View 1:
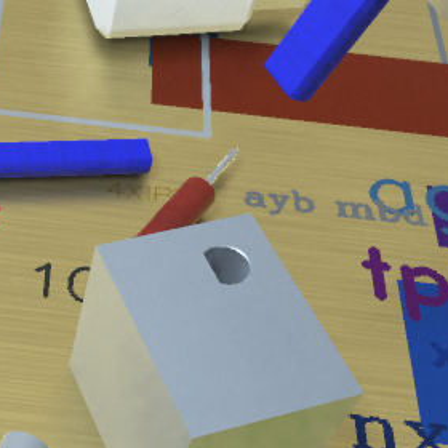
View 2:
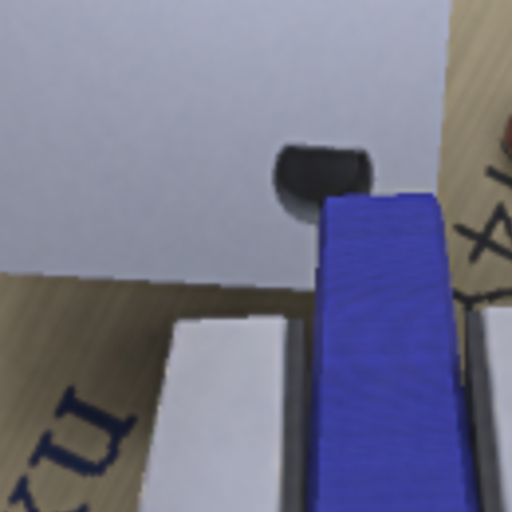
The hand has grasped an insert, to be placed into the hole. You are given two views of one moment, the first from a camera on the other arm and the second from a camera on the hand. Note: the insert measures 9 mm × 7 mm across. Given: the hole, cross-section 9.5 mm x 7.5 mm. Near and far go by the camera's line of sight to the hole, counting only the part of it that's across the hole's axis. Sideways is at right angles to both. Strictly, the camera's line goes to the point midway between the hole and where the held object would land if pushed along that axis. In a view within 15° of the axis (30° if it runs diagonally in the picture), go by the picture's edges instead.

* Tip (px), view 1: (286, 83)
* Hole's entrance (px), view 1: (225, 264)
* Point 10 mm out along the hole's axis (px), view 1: (240, 227)
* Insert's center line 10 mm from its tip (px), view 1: (329, 26)
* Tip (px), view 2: (381, 225)
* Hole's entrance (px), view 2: (323, 177)
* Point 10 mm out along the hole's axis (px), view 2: (326, 187)
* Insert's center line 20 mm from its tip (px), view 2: (387, 382)
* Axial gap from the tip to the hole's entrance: 38.9 mm
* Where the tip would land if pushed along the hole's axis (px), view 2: (353, 178)
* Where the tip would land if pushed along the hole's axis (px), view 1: (218, 253)
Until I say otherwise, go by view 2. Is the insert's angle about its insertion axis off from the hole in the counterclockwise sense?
Yes.
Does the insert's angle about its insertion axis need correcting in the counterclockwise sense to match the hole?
No.
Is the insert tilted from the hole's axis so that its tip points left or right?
Right
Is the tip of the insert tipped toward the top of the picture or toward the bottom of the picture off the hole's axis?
Up
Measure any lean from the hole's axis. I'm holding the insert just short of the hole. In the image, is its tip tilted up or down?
Up
